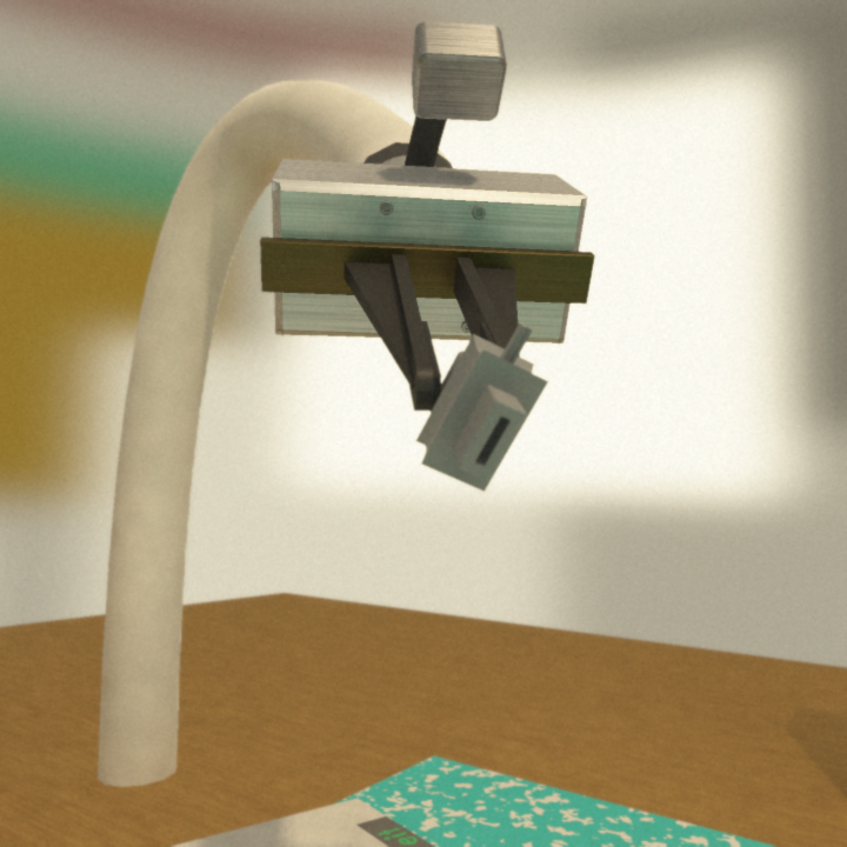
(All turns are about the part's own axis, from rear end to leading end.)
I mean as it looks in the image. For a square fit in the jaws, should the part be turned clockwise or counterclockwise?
Counterclockwise
